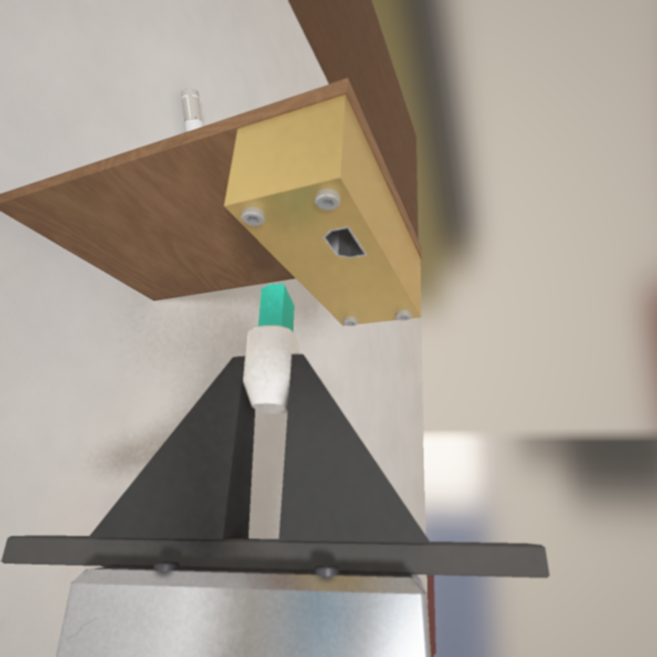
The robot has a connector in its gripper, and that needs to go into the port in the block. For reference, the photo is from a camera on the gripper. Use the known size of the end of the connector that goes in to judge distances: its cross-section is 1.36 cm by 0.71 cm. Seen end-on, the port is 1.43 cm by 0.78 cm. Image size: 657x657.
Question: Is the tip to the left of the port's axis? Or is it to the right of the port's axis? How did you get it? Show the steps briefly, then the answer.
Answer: Tip at (277, 295), port at (344, 244)
Gap along the axis ≈ 14.4 mm
Pushed straight in, it lands at (282, 251)
Its miss has a component of 60.6 px to the left
Scale that way ≈ 3.42 px/mm
Offset = 60.6 / 3.42 = 17.7 mm
Answer: left

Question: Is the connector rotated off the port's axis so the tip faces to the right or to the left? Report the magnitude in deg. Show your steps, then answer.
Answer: Tip at (277, 295)
30 mm back along its center line: (271, 396)
If it were straight, that would be at (265, 397)
The difference has a component of 5.3 px to the right
At about 3.84 px/mm, that's 5.3 / 3.84 = 1.4 mm
Its tail end leans asin(1.4 / 30) = 3° that way, so its tip points to the left
Answer: left, 3 degrees

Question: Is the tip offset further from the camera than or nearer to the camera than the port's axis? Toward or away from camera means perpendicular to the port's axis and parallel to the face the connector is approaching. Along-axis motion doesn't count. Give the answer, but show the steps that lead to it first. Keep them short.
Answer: Tip at (277, 295), port at (344, 244)
Gap along the axis ≈ 14.4 mm
Pushed straight in, it lands at (282, 251)
Its miss has a component of 13.5 px further from the camera
Scale that way ≈ 1.83 px/mm
Offset = 13.5 / 1.83 = 7.4 mm
Answer: further

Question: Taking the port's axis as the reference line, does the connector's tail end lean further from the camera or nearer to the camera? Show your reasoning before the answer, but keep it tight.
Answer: If it were straight, the connector would be seen about 64° from end-on
It's seen about 62° from end-on
Its tail end leans 64 - 62 = 2° nearer to the camera, so its tip points further from the camera
Answer: nearer

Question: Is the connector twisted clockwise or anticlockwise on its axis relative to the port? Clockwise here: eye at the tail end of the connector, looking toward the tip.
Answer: clockwise

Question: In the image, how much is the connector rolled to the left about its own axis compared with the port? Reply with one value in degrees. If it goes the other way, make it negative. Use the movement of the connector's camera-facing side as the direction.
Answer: -15
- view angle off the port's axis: 57 degrees
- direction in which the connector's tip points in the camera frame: [0.01, -0.92, 0.40]
